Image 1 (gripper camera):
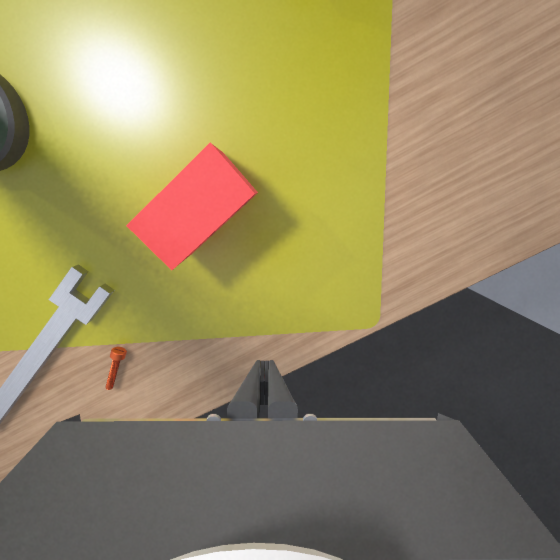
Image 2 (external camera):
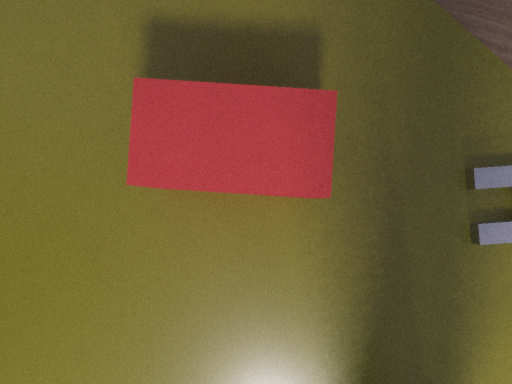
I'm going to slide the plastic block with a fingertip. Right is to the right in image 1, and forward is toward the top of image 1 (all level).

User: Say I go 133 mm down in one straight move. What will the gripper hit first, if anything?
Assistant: Nothing
